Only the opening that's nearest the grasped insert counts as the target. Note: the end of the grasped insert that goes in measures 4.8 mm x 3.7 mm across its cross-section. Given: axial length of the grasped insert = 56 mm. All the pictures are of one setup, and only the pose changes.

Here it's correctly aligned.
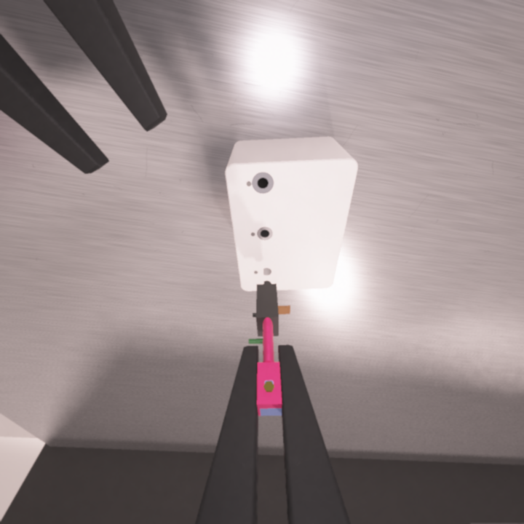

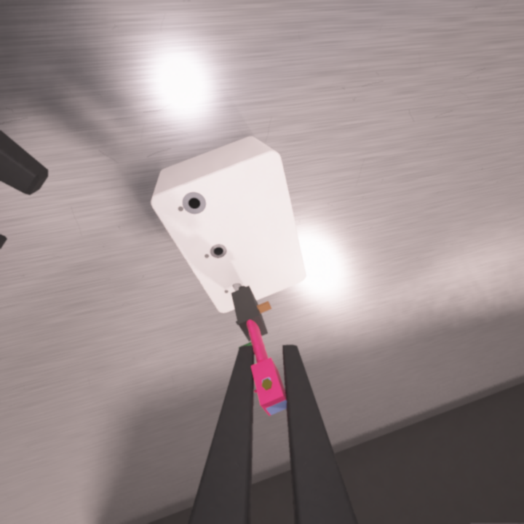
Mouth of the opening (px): (236, 287)
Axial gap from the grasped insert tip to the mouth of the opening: 2.1 mm

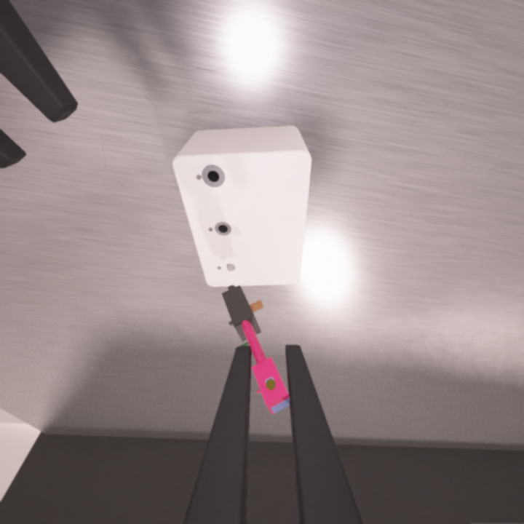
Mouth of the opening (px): (230, 267)
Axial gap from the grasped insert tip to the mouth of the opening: 11.0 mm

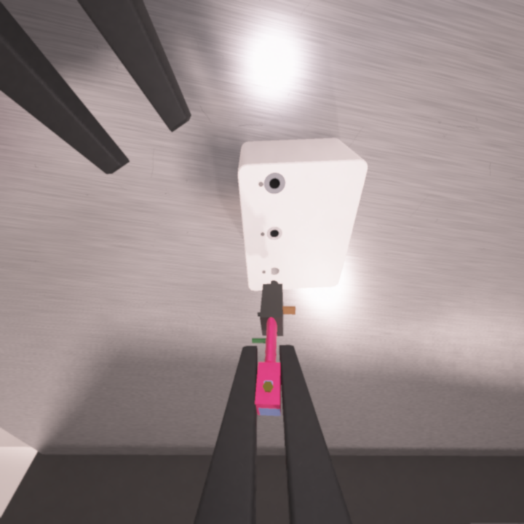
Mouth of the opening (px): (274, 271)
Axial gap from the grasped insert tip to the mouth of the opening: 10.2 mm

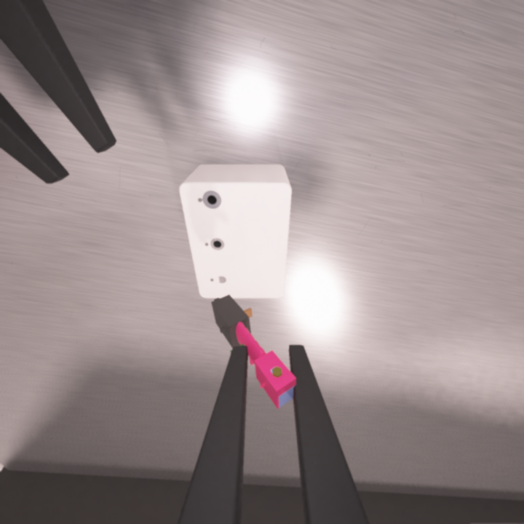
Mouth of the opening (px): (221, 279)
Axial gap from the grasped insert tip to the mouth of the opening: 21.9 mm

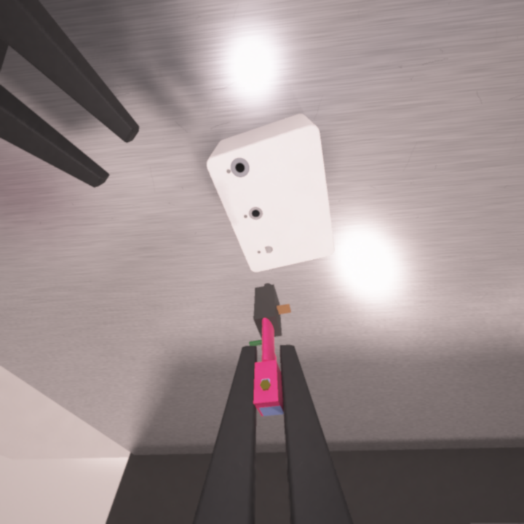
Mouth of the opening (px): (268, 249)
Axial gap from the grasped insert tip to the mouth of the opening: 25.5 mm

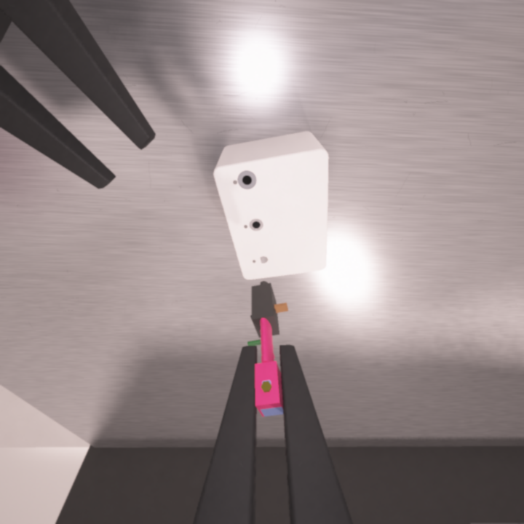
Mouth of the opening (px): (263, 259)
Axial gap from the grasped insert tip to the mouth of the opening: 23.5 mm
